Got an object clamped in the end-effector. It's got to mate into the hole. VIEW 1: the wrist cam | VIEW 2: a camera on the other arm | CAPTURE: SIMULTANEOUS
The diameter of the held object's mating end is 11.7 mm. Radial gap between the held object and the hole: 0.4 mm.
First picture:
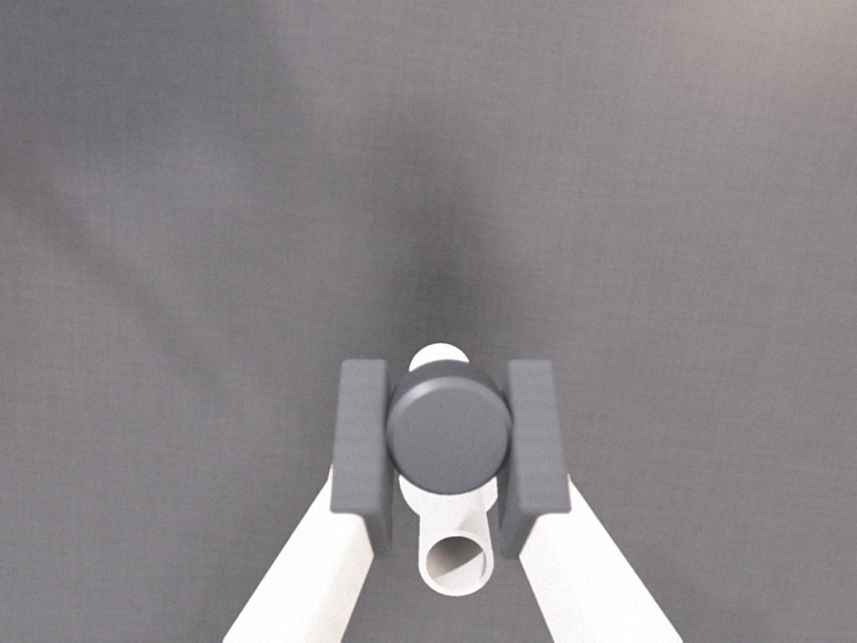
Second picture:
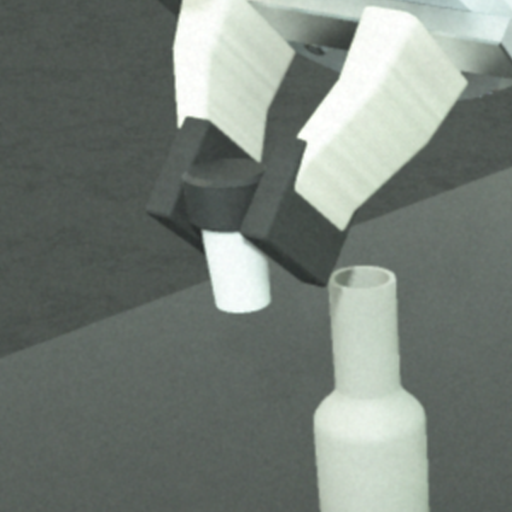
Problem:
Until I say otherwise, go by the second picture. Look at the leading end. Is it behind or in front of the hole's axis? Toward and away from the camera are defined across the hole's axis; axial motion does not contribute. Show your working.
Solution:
The second picture: leading end at [243, 302], hole at [361, 278]
The first picture: leading end at [440, 373], hole at [456, 563]
Let g be the gap along the axis, d the offset away from the second picture's camera, and s the offset to the right in the second picture
s ≈ -24.6 mm
In the second picture it looks -4.1 mm out along the axis: 0.93 g + 0.37 d + 0.01 s = -4.1
In the first picture it looks -0.6 mm across the axis (right is positive): 0.58 d - 0.82 s = -0.6
Solving: g = 10.1 mm, d = -35.8 mm
Final answer: in front
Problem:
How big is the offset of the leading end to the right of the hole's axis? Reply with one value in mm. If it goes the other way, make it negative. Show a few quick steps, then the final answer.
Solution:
Leading end at [243, 302], hole at [361, 278]
Gap along the axis ≈ 10.2 mm
Pushed straight in, it lands at [248, 349]
Its miss has a component of 118.5 px to the left
Scale that way ≈ 4.81 px/mm
Offset = 118.5 / 4.81 = 24.6 mm
Final answer: -24.6
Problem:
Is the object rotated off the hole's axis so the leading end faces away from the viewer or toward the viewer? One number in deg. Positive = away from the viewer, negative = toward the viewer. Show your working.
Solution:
If it were straight, the object would be seen about 68° from end-on
It's seen about 69° from end-on
Its back end leans 69 - 68 = 1° away from the viewer, so its leading end points toward the viewer
Final answer: -1
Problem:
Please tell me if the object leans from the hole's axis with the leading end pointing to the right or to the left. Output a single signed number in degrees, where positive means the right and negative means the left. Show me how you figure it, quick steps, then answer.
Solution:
Leading end at [243, 302]
20 mm back along its center line: [231, 204]
If it were straight, that would be at [233, 205]
The difference has a component of 2.7 px to the left
At about 5.44 px/mm, that's 2.7 / 5.44 = 0.5 mm
Its back end leans asin(0.5 / 20) = 1° that way, so its leading end points to the right
Final answer: +1
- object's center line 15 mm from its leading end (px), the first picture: [445, 406]
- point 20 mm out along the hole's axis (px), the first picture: [460, 635]
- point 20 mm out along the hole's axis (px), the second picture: [357, 193]
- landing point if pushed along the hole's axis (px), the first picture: [439, 356]
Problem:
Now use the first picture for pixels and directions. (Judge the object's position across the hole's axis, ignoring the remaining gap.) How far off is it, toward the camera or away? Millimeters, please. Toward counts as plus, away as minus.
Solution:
+43.4 mm
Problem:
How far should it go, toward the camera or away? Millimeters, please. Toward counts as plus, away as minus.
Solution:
-43.4 mm
